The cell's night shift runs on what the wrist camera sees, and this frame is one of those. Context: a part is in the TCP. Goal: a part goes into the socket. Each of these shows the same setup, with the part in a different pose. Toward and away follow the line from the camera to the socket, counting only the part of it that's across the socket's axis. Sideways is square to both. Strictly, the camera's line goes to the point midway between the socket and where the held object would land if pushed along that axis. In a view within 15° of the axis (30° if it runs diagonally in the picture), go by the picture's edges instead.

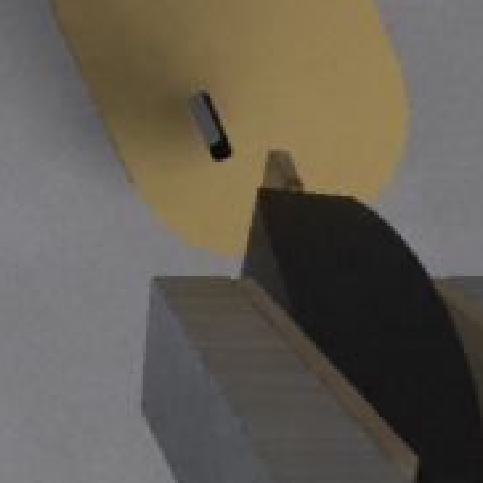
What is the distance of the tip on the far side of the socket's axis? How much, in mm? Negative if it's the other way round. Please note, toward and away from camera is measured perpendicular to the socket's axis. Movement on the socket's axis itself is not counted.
4
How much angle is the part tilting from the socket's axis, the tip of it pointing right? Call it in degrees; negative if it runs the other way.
10
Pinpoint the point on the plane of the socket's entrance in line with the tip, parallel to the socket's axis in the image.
(244, 142)

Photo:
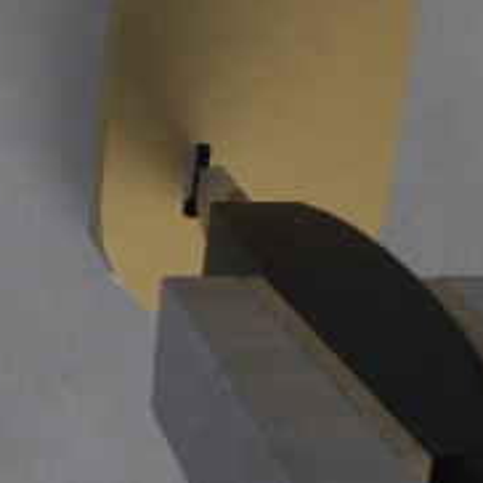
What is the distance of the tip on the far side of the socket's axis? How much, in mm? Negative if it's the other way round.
0
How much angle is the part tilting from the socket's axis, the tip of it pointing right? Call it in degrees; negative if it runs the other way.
0
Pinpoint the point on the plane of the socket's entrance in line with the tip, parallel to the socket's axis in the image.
(196, 180)

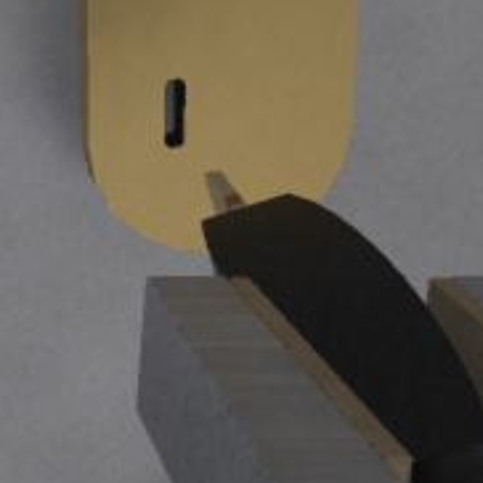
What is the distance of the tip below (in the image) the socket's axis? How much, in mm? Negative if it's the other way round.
1
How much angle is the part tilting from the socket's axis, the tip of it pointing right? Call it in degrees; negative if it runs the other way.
2
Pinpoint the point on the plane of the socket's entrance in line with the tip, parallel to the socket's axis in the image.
(161, 123)

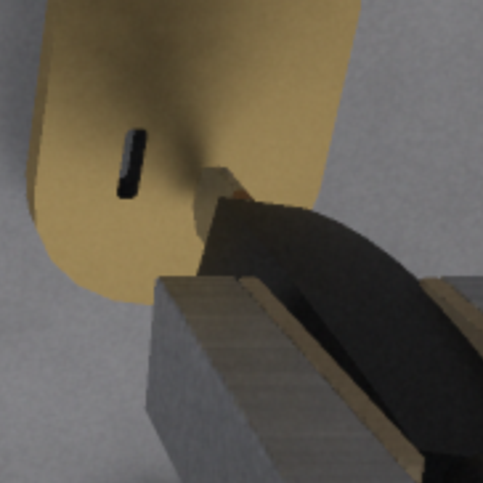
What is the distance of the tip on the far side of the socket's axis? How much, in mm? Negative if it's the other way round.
6
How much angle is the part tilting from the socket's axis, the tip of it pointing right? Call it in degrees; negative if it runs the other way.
-3
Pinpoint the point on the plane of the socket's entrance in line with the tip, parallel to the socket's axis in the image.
(198, 183)

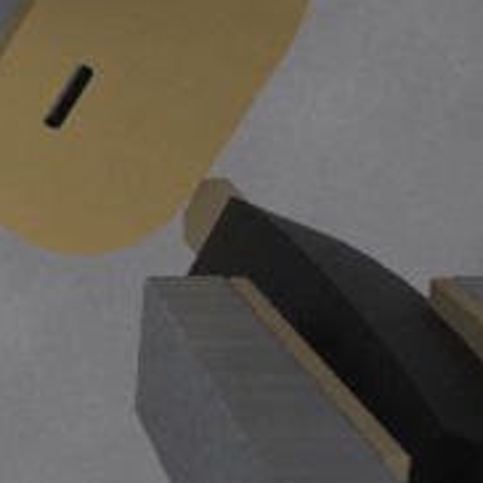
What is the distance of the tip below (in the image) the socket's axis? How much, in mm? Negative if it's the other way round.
3
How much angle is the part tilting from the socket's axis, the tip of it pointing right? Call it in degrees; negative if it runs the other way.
1
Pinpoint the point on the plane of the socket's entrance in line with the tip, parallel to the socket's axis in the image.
(116, 120)

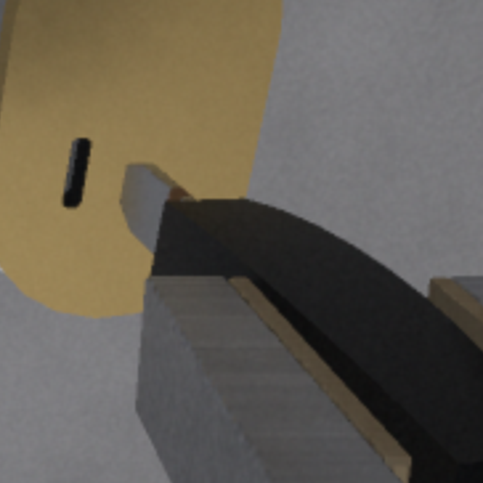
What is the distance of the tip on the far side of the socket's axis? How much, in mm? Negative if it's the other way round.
-3
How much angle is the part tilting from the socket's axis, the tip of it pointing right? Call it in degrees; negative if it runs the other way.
-5
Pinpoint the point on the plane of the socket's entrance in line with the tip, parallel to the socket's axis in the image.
(85, 134)

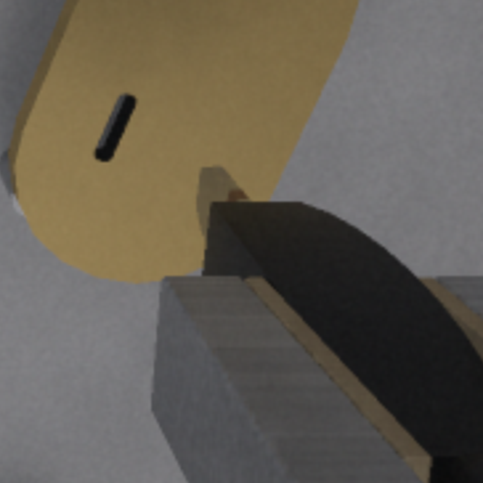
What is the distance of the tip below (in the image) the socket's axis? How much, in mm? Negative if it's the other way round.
0
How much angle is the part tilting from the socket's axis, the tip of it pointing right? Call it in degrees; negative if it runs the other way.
-2
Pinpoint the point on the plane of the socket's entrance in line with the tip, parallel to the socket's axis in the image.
(158, 127)

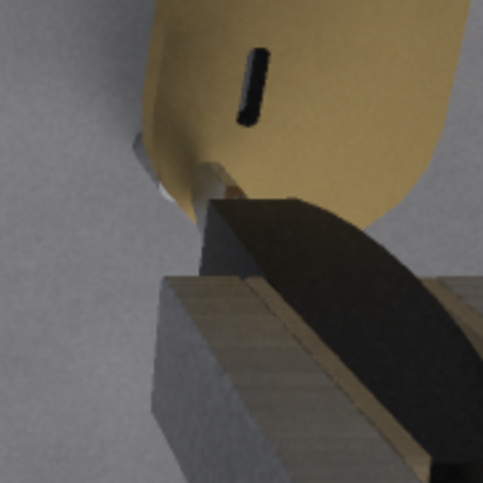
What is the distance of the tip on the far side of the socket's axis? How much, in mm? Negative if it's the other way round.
4
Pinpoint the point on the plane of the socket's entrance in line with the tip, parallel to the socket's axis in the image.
(197, 181)
